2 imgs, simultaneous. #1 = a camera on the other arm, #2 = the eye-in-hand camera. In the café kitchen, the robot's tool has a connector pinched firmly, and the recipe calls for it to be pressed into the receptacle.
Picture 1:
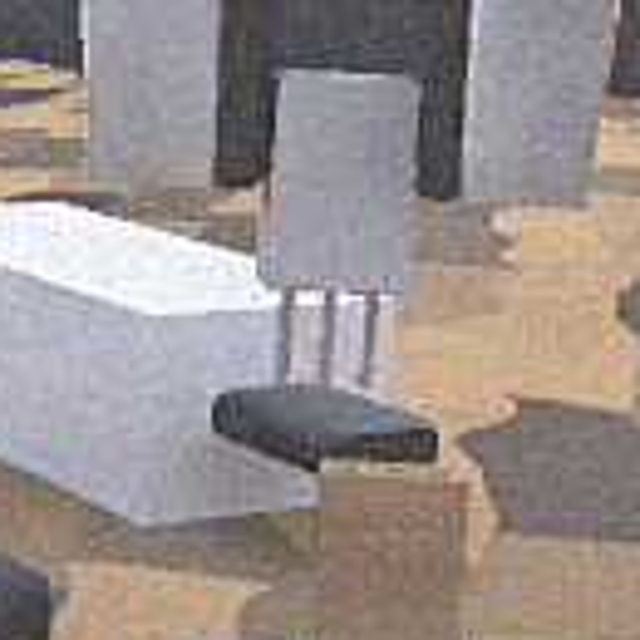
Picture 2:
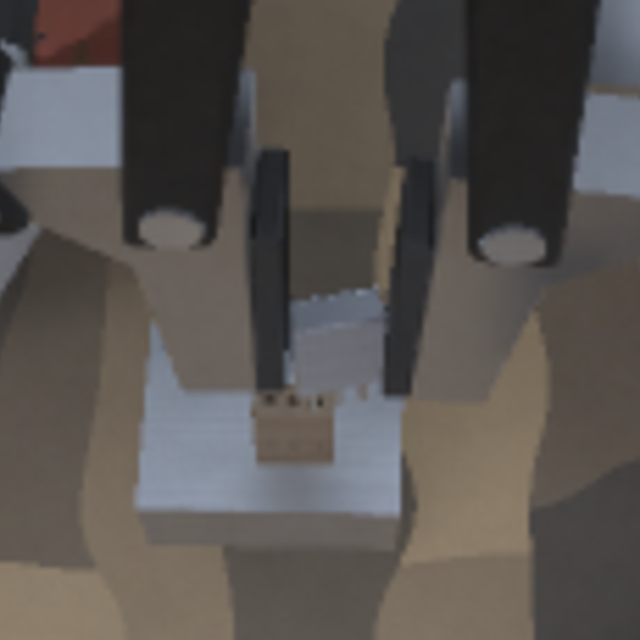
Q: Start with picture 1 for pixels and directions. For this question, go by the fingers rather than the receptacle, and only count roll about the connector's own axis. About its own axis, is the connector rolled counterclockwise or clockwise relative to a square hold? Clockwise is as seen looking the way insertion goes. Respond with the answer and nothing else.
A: Counterclockwise
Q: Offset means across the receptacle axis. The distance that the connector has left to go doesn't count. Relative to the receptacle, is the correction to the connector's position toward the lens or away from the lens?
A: Toward the lens
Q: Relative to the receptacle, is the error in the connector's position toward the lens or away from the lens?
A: Away from the lens
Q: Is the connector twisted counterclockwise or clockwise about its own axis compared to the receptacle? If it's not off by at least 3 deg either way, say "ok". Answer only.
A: Counterclockwise
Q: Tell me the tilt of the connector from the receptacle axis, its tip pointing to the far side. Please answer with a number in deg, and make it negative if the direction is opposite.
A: 2
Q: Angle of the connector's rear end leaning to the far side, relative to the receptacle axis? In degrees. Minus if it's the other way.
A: -2
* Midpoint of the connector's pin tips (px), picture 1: (322, 387)
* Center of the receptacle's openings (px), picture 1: (395, 470)
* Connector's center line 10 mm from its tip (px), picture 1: (336, 222)
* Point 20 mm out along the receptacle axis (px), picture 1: (416, 134)
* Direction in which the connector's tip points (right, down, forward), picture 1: [-0.11, 0.94, 0.32]
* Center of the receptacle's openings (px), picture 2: (293, 400)
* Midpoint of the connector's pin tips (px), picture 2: (337, 402)
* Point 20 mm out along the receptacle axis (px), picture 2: (291, 309)
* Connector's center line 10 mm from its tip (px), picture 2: (337, 355)
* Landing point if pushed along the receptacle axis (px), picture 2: (337, 419)
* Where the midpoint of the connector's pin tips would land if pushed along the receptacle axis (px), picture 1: (319, 457)
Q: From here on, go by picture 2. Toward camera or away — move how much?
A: 2.3 mm away from the camera.
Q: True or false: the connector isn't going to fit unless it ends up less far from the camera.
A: False
